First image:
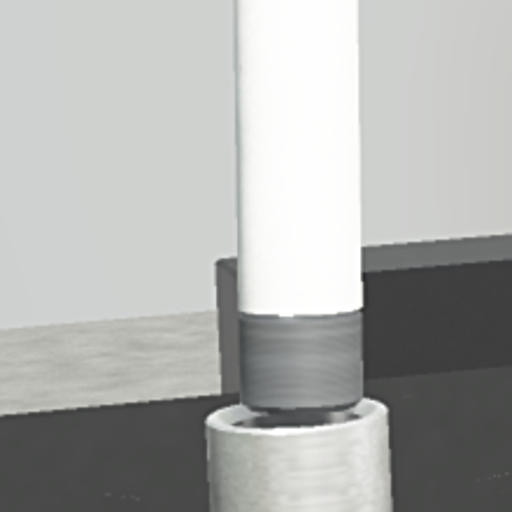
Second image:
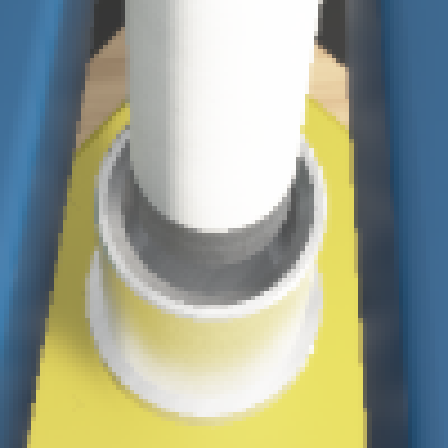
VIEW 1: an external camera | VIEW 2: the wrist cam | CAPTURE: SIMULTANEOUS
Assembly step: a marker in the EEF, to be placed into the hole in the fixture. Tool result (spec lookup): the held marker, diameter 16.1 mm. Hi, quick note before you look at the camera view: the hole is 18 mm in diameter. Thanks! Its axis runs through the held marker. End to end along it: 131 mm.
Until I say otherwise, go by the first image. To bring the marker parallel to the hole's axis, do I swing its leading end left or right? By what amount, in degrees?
Right, 2°
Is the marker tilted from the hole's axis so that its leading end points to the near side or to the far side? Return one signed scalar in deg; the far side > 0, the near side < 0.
-3
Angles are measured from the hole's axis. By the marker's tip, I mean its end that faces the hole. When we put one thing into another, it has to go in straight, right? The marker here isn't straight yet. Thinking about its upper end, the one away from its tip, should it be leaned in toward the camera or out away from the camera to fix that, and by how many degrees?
In toward the camera, 3 degrees.
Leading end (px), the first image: (301, 406)
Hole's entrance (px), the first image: (296, 412)
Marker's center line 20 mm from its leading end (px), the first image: (299, 255)
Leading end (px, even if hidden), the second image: (211, 191)
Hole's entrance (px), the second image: (210, 202)
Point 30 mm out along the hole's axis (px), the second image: (215, 121)
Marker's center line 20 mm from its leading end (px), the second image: (214, 126)
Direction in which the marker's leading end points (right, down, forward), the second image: [0.00, 0.47, 0.88]
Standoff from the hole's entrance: 0.6 mm
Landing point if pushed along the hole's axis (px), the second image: (211, 192)
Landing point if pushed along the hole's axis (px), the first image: (301, 411)
